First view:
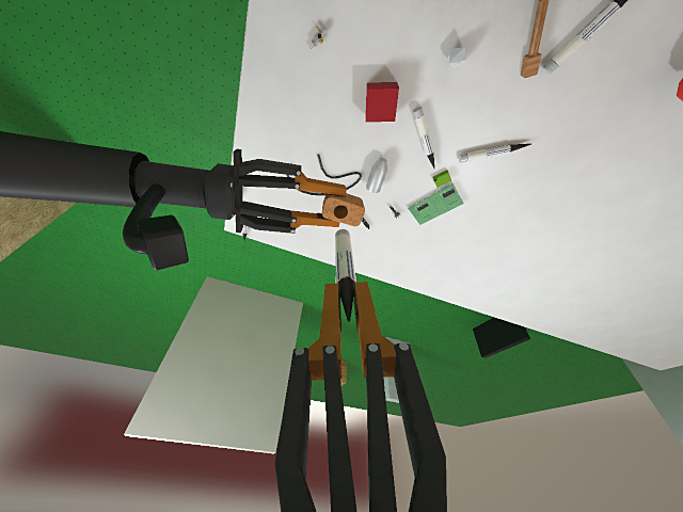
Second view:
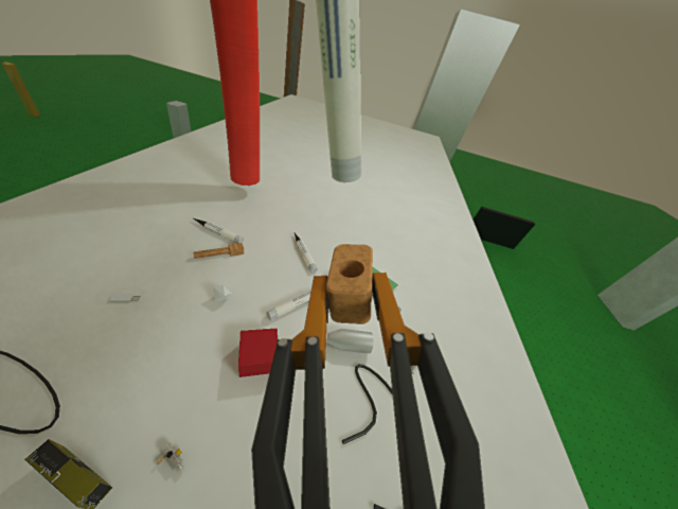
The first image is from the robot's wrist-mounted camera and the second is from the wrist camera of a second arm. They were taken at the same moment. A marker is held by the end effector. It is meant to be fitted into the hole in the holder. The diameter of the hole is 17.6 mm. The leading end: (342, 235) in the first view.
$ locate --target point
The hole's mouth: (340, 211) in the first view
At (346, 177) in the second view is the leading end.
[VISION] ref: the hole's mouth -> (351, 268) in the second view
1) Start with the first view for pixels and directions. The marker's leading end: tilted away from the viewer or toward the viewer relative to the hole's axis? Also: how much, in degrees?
0°

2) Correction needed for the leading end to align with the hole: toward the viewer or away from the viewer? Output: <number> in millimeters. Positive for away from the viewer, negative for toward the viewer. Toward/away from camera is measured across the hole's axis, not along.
0.0

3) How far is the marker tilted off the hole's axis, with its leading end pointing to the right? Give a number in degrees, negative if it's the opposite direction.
0
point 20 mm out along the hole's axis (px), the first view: (341, 218)
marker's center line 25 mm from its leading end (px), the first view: (343, 247)
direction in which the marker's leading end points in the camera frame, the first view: [-0.02, -0.53, 0.85]
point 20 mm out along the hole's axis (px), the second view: (350, 244)
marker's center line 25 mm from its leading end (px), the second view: (343, 123)
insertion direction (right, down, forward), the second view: [0.08, 0.77, 0.64]
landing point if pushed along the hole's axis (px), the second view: (351, 268)
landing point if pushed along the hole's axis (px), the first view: (340, 211)
